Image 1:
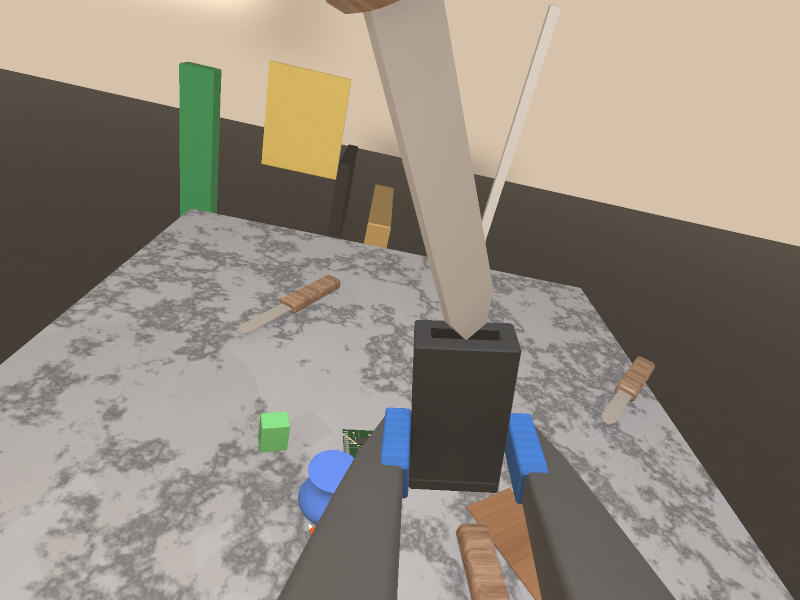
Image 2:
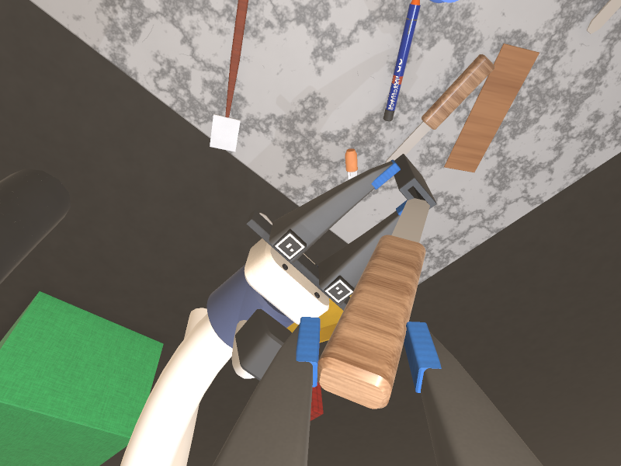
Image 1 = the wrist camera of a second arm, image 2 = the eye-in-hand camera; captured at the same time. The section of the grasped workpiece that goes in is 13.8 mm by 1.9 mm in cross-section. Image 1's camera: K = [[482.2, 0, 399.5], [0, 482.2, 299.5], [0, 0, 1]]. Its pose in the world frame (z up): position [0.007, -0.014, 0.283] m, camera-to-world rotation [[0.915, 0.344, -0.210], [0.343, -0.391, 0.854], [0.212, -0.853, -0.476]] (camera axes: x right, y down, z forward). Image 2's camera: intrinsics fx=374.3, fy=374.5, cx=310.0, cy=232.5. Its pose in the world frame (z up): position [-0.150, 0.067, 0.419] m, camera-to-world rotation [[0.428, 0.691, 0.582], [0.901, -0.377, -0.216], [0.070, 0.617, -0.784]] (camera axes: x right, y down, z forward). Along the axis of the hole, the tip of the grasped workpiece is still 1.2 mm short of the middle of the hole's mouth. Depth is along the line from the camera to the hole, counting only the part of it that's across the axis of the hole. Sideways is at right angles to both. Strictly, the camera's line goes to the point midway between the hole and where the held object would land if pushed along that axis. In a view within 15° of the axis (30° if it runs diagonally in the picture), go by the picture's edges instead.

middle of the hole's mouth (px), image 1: [465, 334]
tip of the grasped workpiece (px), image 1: [474, 330]
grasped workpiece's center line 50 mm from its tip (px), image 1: [429, 120]
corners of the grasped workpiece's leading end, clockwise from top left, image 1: [463, 338], [483, 321], [486, 323], [466, 340]
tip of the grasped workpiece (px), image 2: [419, 200]
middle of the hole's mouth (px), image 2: [417, 196]
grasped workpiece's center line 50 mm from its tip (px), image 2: [407, 232]
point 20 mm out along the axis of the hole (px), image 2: [424, 211]
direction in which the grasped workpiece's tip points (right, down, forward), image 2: [0.37, -0.41, 0.83]
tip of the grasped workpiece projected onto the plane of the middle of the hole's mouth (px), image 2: [419, 199]
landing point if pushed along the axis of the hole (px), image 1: [474, 335]
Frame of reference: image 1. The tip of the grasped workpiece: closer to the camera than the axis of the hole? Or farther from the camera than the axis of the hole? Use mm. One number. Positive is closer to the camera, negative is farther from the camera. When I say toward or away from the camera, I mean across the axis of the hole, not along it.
0
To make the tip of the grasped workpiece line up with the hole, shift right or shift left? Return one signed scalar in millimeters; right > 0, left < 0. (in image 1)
-2
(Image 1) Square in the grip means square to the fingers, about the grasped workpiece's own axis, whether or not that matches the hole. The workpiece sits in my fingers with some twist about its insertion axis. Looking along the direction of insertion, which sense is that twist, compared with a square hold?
Clockwise
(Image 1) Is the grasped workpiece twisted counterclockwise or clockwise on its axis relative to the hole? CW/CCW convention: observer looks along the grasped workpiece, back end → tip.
counterclockwise
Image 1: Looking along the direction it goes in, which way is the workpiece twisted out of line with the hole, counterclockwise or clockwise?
It's twisted 41.2° counterclockwise out of line.
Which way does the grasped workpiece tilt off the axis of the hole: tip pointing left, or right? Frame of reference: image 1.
right
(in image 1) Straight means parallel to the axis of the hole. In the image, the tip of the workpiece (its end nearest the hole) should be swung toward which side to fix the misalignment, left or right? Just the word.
left
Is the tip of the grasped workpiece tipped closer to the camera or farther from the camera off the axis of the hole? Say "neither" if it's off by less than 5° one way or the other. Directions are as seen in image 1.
farther
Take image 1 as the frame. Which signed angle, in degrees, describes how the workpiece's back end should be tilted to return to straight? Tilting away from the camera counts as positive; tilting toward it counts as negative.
+12.6°
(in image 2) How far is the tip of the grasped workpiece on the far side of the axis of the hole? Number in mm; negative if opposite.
2
